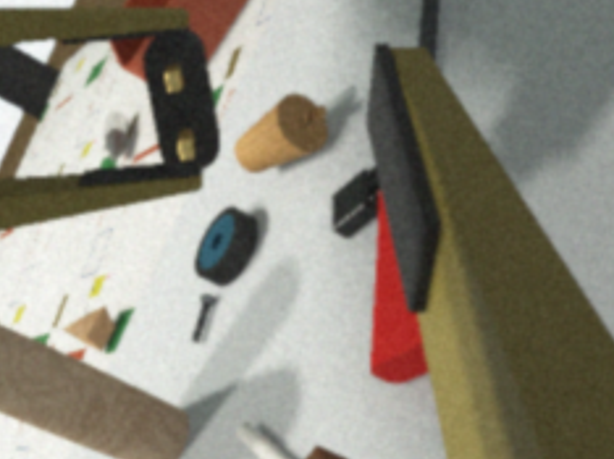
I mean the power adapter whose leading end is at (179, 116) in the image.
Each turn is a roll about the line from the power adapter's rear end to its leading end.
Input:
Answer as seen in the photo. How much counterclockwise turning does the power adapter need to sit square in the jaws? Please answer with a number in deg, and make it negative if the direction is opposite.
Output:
-5
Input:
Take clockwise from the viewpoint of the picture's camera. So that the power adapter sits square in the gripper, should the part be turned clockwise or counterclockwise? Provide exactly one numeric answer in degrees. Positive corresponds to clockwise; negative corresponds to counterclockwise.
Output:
5
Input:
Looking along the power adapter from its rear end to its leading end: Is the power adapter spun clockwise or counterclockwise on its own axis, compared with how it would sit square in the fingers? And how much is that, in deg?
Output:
5° clockwise
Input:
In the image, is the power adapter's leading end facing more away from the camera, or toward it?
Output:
toward
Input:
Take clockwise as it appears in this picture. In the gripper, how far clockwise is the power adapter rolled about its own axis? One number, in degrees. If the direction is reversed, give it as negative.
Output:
-5
